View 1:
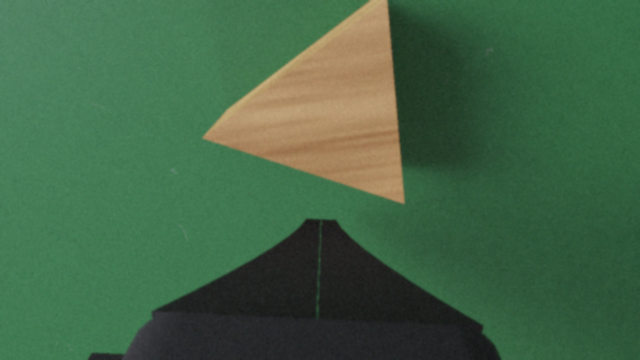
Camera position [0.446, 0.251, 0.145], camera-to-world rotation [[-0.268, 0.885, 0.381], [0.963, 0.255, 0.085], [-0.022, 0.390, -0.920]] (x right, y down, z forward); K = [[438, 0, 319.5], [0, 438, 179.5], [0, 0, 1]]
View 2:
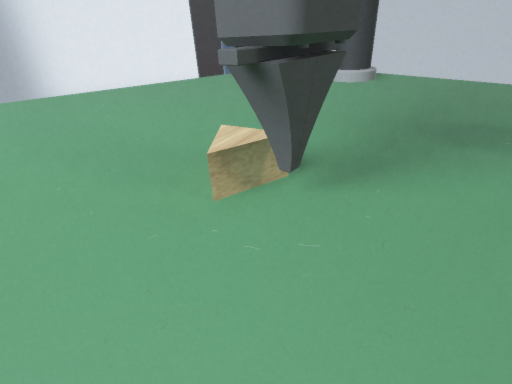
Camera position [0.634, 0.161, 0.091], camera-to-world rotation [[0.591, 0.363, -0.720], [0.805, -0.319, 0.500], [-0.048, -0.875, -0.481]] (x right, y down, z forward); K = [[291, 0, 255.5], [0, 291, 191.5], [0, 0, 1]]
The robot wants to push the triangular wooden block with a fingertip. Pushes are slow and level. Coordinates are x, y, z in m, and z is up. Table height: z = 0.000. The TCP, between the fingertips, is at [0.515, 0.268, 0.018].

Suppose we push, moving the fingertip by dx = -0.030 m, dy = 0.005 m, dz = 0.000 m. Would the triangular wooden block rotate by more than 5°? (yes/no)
yes

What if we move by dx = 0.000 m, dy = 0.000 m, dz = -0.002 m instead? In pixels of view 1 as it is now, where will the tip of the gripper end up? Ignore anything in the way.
[320, 225]

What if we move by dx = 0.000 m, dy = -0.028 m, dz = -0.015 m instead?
[246, 189]
